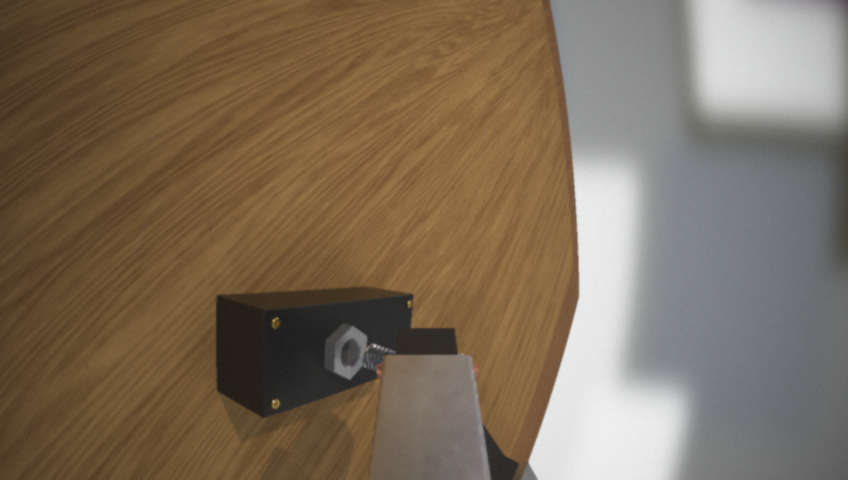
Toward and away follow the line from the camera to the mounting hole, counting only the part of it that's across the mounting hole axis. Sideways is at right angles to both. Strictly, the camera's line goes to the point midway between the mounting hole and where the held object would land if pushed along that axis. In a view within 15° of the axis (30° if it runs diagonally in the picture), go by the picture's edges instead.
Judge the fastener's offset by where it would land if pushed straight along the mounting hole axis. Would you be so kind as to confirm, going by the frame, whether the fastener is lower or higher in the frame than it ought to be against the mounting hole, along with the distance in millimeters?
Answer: Higher, 1.4 mm
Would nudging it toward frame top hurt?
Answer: Yes
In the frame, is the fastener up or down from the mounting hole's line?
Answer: It's up from the line in the frame.
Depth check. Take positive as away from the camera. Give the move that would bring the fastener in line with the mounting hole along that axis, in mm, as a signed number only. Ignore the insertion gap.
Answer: -1.4
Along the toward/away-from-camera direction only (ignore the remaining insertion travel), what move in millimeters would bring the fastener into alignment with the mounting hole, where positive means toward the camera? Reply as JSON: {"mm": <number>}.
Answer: {"mm": 1.4}
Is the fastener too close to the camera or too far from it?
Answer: Too far
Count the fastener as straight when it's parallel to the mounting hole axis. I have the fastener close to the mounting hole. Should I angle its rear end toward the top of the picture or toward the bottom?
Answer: Top
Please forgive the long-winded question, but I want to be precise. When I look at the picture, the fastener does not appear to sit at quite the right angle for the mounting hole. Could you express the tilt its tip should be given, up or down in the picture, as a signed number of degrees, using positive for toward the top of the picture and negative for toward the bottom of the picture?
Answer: -5°
